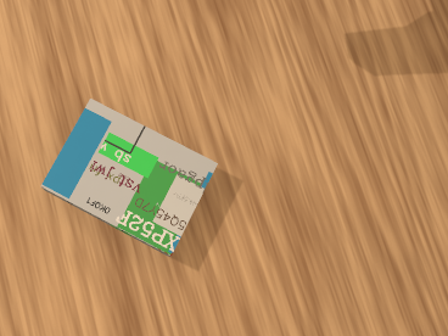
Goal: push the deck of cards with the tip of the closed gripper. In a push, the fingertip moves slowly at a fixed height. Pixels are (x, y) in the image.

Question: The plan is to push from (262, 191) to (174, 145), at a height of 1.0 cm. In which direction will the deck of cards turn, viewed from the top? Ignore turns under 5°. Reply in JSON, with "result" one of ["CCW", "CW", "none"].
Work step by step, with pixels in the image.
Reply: In the image, it goes mostly left.
The center of mass is at (129, 177).
The push's line passes above the center of mass.
Pushing left, above the center of mass, turns it counterclockwise.
Answer: {"result": "CCW"}
